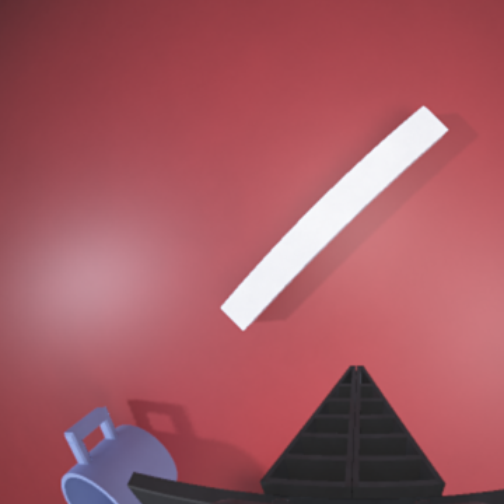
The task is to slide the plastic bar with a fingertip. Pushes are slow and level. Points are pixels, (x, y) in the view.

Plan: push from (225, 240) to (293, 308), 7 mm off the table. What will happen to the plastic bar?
It slides, and turns counterclockwise by about 25° (seen from above).
